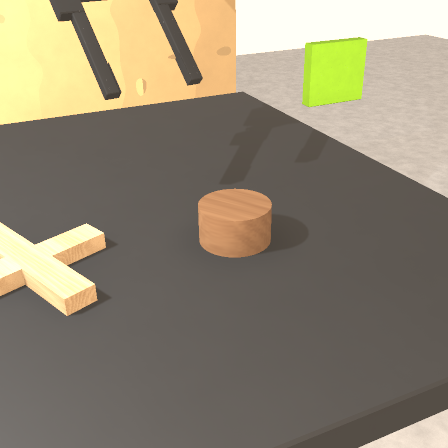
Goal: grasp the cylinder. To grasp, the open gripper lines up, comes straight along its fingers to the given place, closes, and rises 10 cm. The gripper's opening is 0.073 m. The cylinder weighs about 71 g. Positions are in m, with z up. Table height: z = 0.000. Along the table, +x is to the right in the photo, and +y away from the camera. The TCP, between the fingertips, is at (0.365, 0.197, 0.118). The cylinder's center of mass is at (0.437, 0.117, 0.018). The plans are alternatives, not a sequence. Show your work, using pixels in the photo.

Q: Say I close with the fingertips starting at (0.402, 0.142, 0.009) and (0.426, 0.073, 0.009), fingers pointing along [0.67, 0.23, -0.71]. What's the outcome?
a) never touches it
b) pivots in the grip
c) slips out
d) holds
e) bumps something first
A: Open fingertips: (197, 217) and (222, 255)
Their height above the table: 0.009 m
Way in: clear.
The fingers overlap it by 0.016 m from their tips.
They meet a corner or a slope.
That's too steep for friction to hold.
Answer: c

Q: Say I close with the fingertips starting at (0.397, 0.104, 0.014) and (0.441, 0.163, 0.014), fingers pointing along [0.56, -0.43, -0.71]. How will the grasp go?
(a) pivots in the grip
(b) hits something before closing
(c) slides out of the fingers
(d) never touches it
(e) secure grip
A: Open fingertips: (189, 232) and (237, 202)
Their height above the table: 0.014 m
Way in: clear.
The fingers overlap it by 0.016 m from their tips.
They meet a corner or a slope.
That's too steep for friction to hold.
Answer: c

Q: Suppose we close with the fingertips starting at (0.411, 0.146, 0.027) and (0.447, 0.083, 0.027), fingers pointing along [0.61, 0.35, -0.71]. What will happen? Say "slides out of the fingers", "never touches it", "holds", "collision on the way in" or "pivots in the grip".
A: Open fingertips: (206, 199) and (247, 231)
Their height above the table: 0.027 m
Way in: clear.
The fingers overlap it by 0.018 m from their tips.
Width at the pads: 0.063 m
Once gripped, the pads press on it about 10° from head-on.
Weight: about 71 g
Center of mass: (234, 221)
The pads can hold that.
Answer: holds

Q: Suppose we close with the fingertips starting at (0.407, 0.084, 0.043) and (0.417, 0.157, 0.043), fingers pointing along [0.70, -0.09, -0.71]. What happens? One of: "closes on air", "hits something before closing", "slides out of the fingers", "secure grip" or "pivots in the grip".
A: Open fingertips: (199, 213) and (212, 178)
Their height above the table: 0.043 m
Way in: clear.
Between the pads: nothing. They close 0.006 m short of it.
Answer: closes on air

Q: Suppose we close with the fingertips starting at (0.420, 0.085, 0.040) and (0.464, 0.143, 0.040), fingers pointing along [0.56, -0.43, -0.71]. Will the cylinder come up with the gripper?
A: Open fingertips: (214, 216) and (263, 186)
Their height above the table: 0.040 m
Way in: clear.
Between the pads: nothing. They close 0.002 m to the side of it.
Answer: No
